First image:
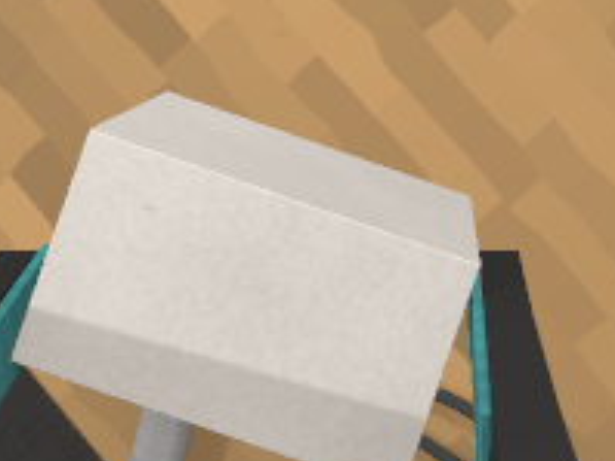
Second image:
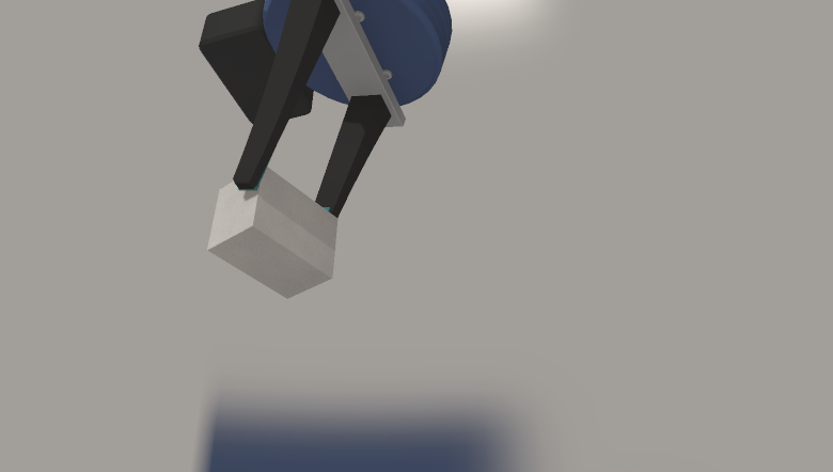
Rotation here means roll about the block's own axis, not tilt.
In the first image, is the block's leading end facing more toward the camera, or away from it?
Away
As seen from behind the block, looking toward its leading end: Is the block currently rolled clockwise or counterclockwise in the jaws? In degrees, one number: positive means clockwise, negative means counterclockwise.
19
